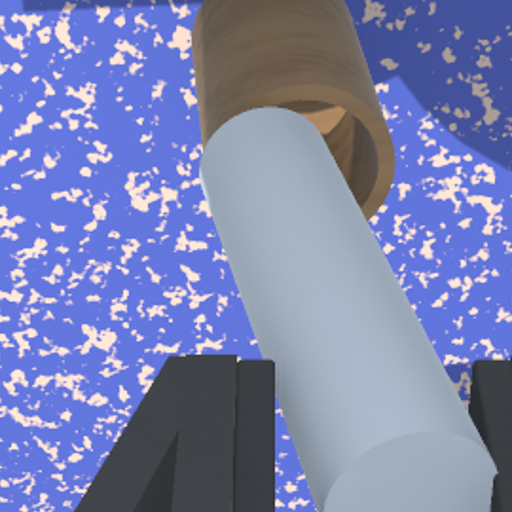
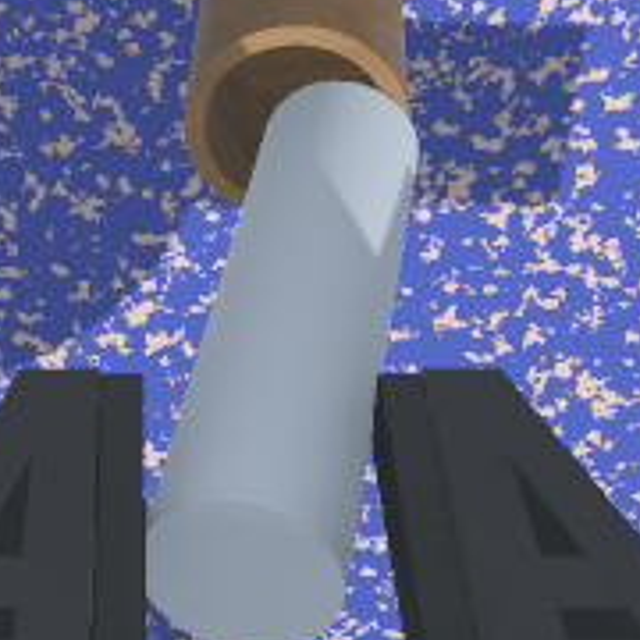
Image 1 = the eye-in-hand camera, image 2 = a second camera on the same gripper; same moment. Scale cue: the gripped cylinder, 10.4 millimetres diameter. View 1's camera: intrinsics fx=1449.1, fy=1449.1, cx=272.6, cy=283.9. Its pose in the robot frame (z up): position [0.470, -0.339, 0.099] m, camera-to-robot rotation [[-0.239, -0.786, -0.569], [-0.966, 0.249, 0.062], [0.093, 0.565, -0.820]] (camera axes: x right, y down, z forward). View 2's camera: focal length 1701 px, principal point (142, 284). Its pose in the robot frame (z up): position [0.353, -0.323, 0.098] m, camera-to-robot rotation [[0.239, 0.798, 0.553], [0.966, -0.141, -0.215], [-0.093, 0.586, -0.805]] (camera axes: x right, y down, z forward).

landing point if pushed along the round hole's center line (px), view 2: (340, 142)
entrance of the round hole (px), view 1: (300, 170)
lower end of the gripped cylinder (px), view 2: (340, 148)
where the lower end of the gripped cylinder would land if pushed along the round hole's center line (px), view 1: (262, 161)
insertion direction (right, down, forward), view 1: [-0.09, -0.57, 0.82]
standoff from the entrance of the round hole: 0.8 mm
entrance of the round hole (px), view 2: (296, 127)
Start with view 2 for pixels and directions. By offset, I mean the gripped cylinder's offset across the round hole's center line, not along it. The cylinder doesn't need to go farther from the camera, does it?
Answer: No, it doesn't.
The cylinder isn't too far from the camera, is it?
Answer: Yes, it is.
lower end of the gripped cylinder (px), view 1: (263, 166)
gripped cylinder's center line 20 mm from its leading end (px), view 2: (298, 328)
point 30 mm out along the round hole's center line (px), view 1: (352, 407)
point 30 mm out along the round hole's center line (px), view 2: (284, 414)
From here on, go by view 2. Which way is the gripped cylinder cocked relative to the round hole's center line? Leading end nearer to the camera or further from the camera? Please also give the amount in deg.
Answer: 0.7° nearer
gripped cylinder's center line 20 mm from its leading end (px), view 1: (325, 306)
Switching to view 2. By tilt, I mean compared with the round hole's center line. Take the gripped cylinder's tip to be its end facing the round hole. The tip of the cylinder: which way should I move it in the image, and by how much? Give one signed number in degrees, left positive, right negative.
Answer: 7.0°
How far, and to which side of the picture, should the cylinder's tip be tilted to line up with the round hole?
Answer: 7.0° to the left
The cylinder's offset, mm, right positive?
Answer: 3.0 mm
